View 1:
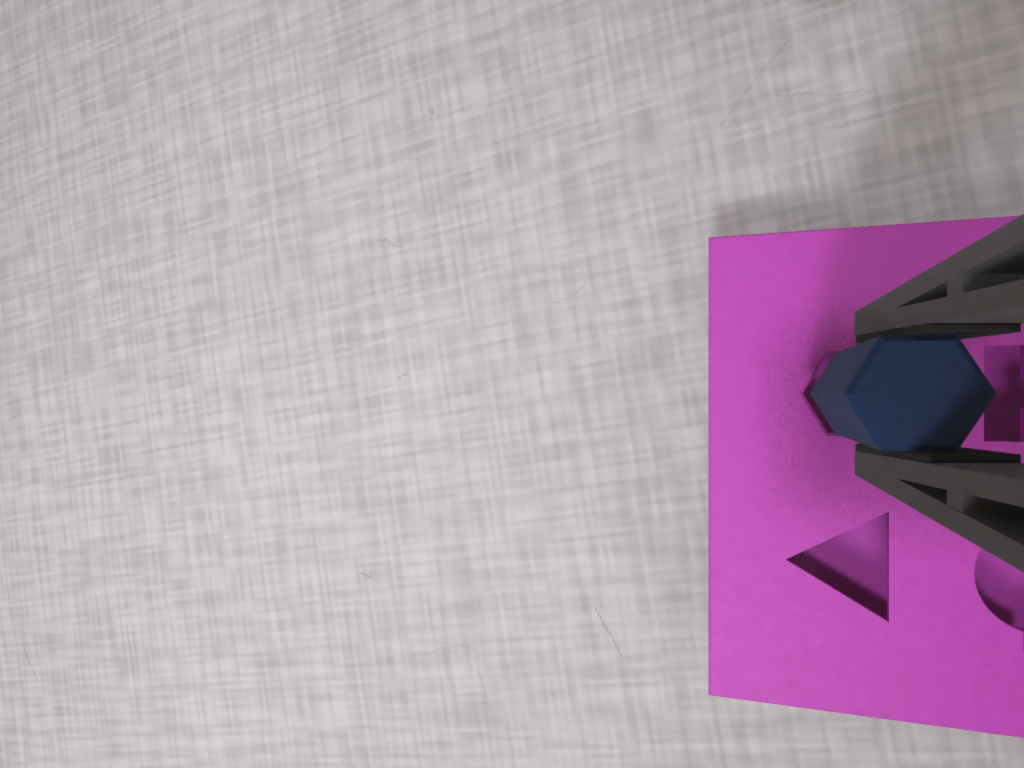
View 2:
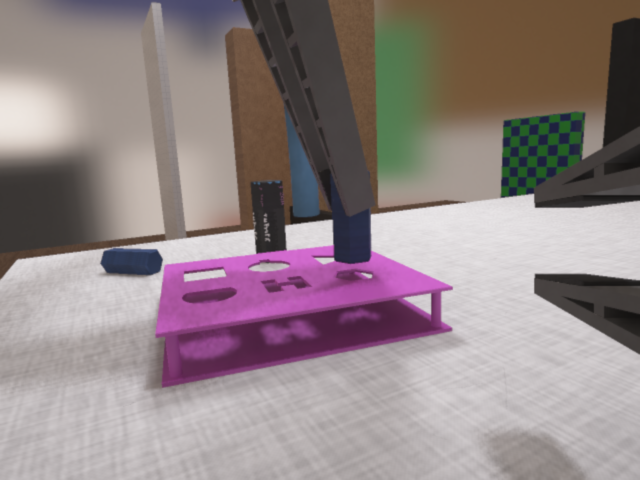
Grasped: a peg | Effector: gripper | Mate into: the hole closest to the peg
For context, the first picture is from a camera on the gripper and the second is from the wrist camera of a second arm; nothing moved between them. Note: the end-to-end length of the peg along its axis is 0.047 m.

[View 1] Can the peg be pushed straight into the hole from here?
Yes. It's lined up and straight, so push it straight in.
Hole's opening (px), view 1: (853, 393)
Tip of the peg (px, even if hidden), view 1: (861, 393)
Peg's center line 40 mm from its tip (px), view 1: (907, 393)
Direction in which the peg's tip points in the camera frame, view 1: [0.31, 0.00, 0.95]
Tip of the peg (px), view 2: (353, 259)
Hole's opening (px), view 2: (353, 274)
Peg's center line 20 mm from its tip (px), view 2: (351, 222)
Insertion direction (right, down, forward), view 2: [0.05, 0.98, 0.19]
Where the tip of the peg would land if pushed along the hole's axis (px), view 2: (353, 274)
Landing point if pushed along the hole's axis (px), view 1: (854, 393)
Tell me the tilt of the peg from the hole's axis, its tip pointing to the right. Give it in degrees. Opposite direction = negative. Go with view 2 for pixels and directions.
0
